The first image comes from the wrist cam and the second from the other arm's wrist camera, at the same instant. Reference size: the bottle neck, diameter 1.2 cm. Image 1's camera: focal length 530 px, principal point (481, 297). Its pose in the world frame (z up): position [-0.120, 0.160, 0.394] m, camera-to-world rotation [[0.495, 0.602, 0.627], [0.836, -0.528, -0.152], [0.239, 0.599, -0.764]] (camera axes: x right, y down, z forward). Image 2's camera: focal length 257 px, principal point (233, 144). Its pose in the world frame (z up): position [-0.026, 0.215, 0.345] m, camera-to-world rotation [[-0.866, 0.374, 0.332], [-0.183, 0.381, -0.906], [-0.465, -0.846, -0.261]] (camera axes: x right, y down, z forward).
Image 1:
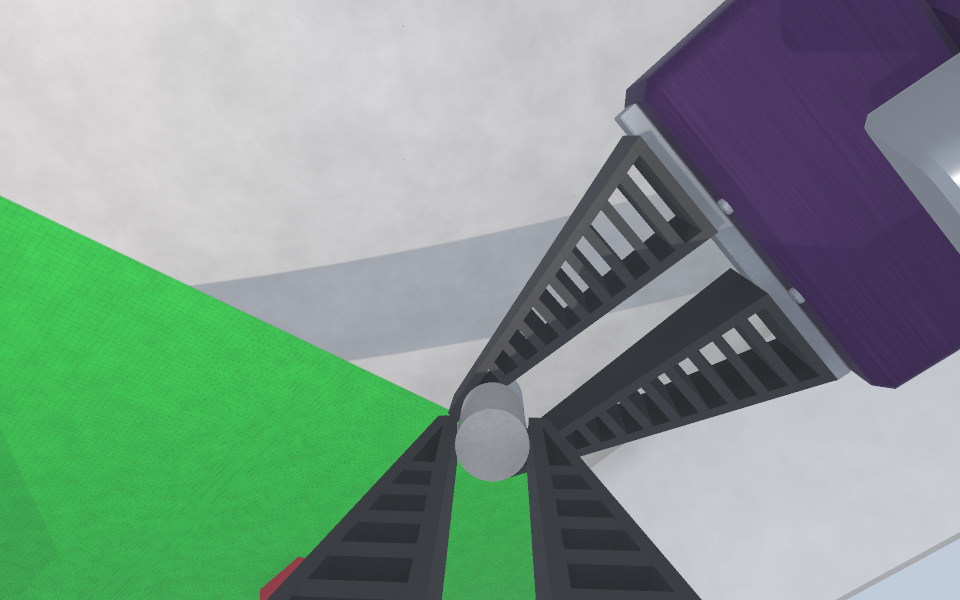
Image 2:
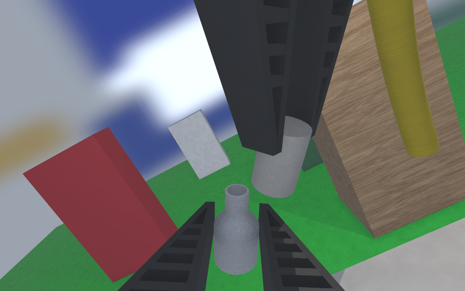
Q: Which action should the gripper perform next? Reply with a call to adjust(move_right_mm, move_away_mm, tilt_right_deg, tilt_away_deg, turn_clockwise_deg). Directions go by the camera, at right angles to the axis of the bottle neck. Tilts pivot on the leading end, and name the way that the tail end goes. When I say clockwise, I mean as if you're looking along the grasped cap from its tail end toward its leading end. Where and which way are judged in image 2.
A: adjust(-16.2, 12.9, -7, 6, 0)

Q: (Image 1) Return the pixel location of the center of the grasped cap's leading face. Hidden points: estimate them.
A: (492, 412)

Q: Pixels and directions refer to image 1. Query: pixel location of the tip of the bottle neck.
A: (492, 452)

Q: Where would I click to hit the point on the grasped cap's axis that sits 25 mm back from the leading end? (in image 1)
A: (492, 441)

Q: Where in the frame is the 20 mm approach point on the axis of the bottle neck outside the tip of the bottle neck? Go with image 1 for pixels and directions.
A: (491, 488)

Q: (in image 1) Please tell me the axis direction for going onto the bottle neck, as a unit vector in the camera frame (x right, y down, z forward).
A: [0.03, -0.24, 0.97]

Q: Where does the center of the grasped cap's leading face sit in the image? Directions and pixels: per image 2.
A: (272, 183)

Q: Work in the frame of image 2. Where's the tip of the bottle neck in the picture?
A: (236, 190)

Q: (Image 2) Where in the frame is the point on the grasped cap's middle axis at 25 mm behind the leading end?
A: (285, 131)

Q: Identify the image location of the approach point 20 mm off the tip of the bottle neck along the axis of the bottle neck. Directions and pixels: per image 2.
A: (237, 153)

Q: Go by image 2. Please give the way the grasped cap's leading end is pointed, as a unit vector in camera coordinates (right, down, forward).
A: [-0.12, 0.87, 0.49]

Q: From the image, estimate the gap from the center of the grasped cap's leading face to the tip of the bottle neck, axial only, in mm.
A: 13 mm

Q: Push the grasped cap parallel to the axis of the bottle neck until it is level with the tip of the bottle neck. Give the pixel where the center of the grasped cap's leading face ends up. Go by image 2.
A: (271, 208)

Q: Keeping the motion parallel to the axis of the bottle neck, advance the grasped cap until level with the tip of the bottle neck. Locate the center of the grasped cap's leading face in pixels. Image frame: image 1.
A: (492, 395)
